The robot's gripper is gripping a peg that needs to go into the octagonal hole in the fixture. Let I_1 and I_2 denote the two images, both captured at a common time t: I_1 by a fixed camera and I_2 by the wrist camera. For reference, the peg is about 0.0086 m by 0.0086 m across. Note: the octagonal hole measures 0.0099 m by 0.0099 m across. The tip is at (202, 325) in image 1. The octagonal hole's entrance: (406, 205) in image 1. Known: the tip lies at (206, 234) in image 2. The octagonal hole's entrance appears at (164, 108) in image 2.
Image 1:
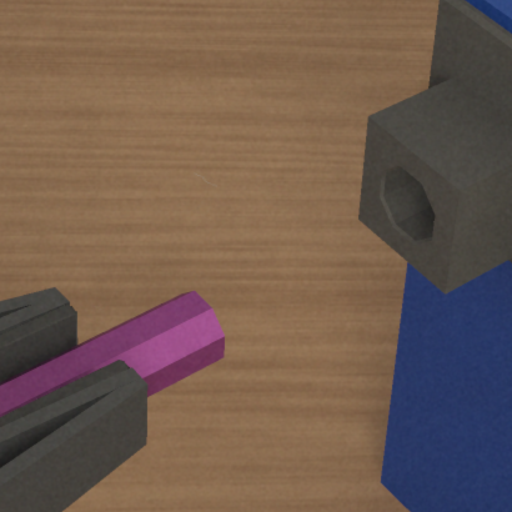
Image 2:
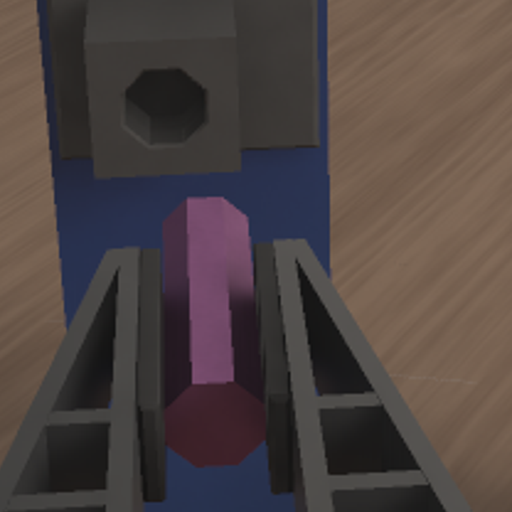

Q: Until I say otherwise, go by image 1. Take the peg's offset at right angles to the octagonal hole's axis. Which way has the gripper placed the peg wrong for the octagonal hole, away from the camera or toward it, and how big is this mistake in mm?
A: Toward the camera, 4.5 mm.
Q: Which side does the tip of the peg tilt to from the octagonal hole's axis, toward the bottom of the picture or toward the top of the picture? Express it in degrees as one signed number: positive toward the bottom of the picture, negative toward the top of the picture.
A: 0
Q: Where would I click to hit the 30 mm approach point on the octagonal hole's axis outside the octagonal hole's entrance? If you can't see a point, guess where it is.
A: (220, 298)
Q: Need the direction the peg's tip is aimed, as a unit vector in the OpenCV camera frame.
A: [0.75, -0.37, 0.55]
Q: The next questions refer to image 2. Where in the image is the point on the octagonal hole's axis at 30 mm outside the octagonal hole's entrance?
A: (164, 229)
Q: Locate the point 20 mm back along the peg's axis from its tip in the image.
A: (211, 341)
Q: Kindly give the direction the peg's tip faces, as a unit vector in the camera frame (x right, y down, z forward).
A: [-0.09, -0.43, 0.90]
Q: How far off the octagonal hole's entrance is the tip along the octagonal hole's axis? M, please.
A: 0.0357 m
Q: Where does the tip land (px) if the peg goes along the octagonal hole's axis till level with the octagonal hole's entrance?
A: (199, 90)
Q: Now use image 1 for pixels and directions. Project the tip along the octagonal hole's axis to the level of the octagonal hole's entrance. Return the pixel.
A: (430, 210)
